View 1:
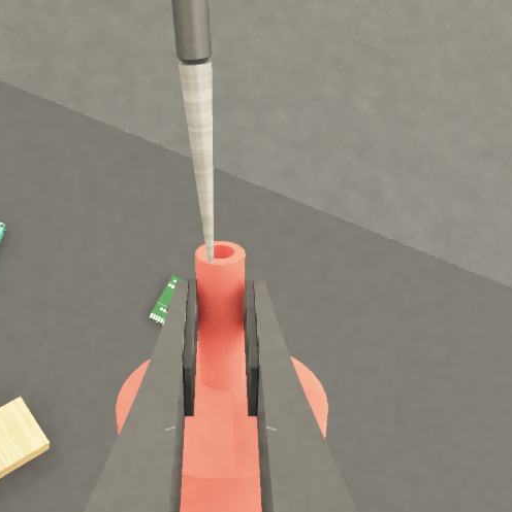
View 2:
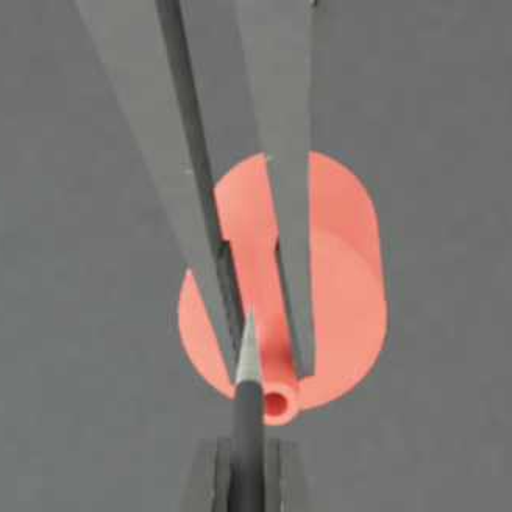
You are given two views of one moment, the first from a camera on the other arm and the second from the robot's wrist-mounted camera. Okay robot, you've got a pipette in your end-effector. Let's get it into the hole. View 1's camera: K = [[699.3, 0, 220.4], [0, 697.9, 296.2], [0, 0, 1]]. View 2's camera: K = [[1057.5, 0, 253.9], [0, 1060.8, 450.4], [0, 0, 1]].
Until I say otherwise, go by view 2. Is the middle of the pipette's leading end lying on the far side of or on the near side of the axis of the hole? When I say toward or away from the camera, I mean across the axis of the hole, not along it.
Near side
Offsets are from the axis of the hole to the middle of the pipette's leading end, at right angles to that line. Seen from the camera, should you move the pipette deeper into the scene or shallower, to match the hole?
Deeper
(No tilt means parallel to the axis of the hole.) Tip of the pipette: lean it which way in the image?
Right
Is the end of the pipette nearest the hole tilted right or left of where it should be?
left
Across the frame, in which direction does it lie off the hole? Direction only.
left
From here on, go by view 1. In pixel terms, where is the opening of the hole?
(220, 251)
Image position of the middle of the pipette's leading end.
(211, 261)
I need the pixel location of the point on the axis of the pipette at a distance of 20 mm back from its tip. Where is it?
(203, 167)
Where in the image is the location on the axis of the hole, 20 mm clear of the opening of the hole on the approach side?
(219, 178)
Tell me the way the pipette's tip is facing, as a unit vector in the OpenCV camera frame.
[0.06, 0.86, 0.51]
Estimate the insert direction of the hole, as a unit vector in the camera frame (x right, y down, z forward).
[0.01, 0.85, 0.52]
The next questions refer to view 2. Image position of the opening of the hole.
(274, 404)
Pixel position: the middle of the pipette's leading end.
(251, 306)
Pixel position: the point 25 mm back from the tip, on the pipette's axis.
(250, 357)
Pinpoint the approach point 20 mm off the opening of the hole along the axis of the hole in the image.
(270, 445)
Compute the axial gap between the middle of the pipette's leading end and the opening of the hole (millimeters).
16.6
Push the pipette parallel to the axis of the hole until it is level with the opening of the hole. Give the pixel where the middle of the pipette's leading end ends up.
(255, 276)
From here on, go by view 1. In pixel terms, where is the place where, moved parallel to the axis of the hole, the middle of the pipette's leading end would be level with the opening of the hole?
(212, 329)
